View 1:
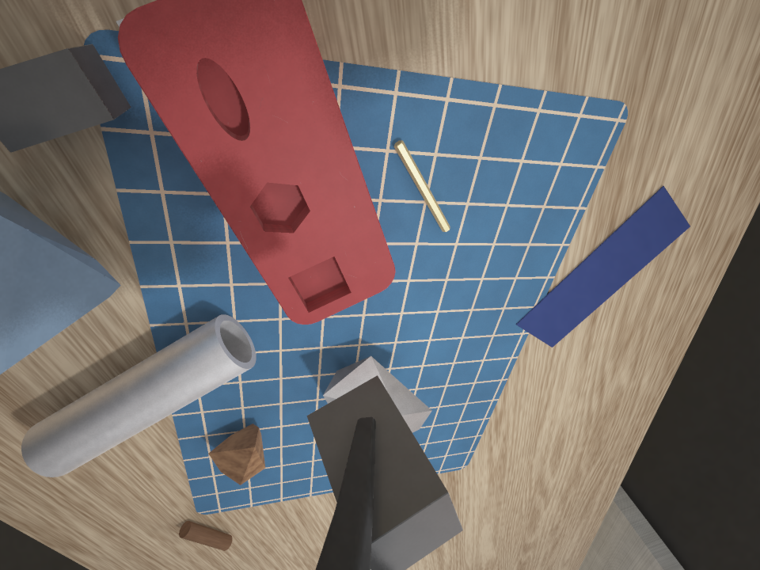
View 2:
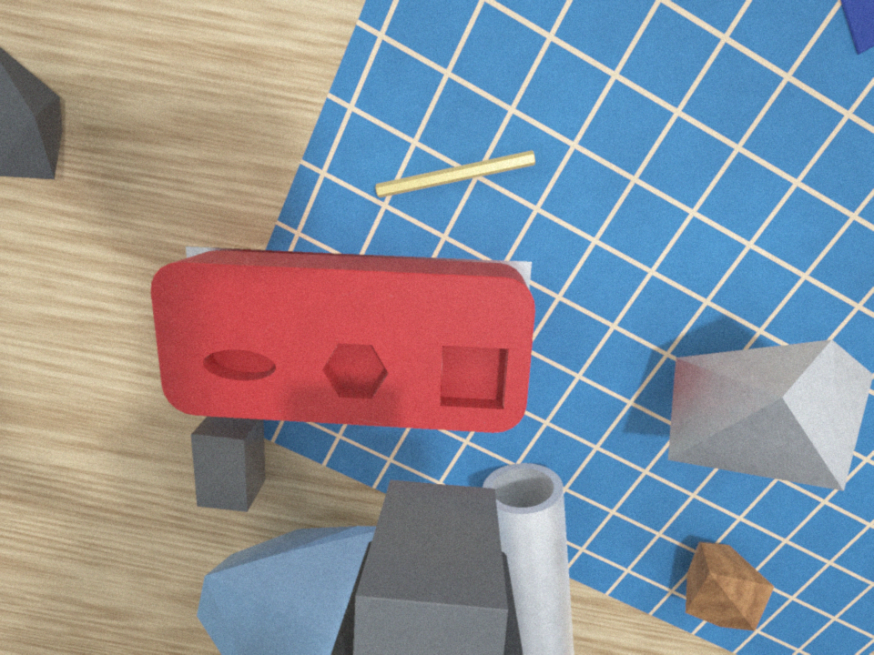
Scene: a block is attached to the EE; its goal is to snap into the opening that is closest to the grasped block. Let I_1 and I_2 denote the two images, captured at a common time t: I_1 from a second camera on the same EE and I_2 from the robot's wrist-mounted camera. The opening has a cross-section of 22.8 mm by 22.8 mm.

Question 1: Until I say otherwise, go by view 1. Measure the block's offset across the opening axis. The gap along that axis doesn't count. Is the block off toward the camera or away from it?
toward

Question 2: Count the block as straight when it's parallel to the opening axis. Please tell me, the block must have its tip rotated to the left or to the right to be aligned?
To the right.

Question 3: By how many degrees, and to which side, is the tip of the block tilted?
5.6° to the left

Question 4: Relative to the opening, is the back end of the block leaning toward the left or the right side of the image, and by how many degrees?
Toward the right side, 5.6 degrees

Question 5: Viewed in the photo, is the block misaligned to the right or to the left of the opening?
Left
